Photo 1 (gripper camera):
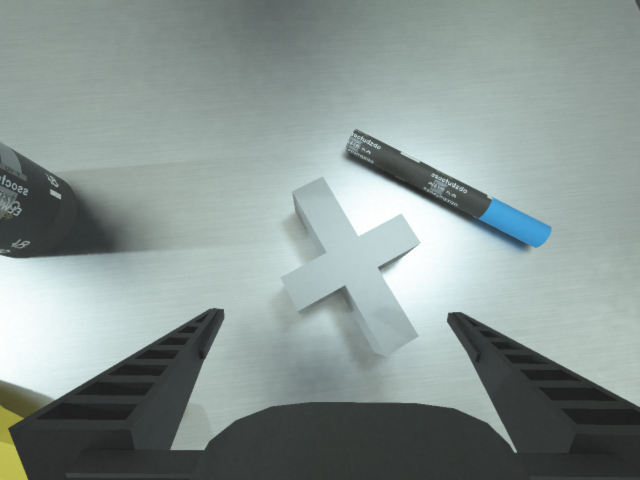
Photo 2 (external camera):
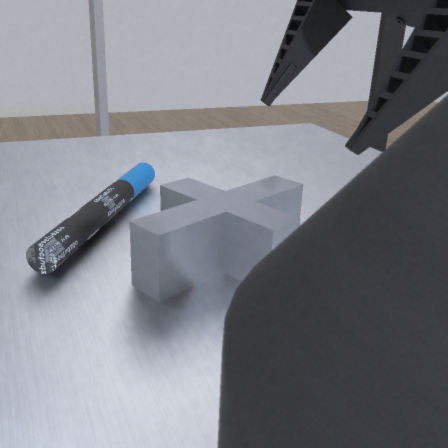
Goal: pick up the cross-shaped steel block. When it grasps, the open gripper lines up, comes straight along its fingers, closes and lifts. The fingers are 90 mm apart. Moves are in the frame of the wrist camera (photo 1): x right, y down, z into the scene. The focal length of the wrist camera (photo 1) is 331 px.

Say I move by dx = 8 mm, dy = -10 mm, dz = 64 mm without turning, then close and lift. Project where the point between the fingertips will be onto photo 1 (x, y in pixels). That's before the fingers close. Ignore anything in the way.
(344, 273)

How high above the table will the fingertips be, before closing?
15 mm

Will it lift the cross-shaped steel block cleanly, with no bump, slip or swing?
Yes

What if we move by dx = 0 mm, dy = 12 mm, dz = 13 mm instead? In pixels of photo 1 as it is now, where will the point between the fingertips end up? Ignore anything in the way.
(334, 335)

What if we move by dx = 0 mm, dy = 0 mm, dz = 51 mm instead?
(331, 294)

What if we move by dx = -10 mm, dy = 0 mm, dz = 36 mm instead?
(314, 298)

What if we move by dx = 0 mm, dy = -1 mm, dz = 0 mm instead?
(336, 311)
